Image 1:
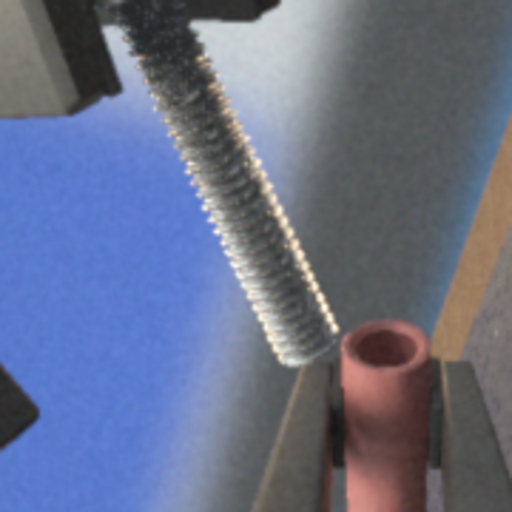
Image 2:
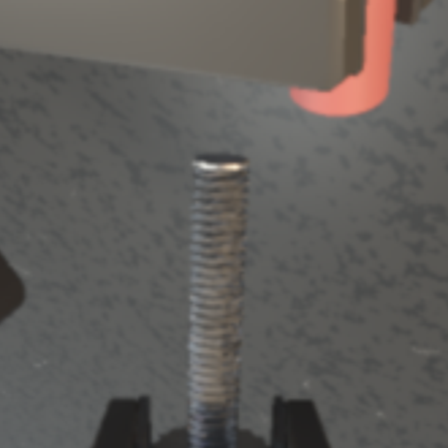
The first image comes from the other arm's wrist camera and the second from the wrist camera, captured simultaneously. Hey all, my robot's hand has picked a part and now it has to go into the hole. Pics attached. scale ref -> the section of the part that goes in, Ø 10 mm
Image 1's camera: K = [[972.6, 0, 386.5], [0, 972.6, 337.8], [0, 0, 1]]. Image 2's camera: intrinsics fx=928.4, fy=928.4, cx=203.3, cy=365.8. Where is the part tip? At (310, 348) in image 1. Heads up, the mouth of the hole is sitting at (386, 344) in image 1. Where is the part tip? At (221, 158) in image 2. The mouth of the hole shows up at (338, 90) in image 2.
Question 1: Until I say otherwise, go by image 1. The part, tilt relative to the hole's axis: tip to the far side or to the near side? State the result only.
near side

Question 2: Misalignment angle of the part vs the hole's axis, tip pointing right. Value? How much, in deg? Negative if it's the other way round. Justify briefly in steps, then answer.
Tip at (310, 348)
50 mm back along its center line: (158, 32)
If it were straight, that would be at (290, 21)
The difference has a component of 140.5 px left
At about 8.05 px/mm, that's 140.5 / 8.05 = 17.5 mm
Its back end leans asin(17.5 / 50) = 20° that way, so its tip points right
Answer: 20

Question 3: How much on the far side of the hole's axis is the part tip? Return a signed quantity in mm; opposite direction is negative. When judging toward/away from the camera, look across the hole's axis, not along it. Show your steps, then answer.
Image 1: tip at (310, 348), hole at (386, 344)
Image 2: tip at (221, 158), hole at (338, 90)
Let g be the gap along the axis, d the offset away from image 1's camera, and s the offset to the right in image 1
s ≈ -12.2 mm
In image 1 it looks -0.6 mm out along the axis: 0.79 g + 0.61 d + 0.03 s = -0.6
In image 2 it looks -18.9 mm across the axis (right is positive): 0.86 d + 0.52 s = -18.9
Solving: g = 11.0 mm, d = -14.6 mm
Answer: -14.6
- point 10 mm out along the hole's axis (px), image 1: (386, 296)
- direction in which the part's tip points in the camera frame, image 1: [0.36, 0.82, 0.44]
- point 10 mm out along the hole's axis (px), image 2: (336, 145)
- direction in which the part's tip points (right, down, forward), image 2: [0.03, -0.91, -0.41]
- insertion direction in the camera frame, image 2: [-0.07, -0.69, -0.72]
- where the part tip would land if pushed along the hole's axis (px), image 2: (217, 100)
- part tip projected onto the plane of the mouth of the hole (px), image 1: (314, 402)
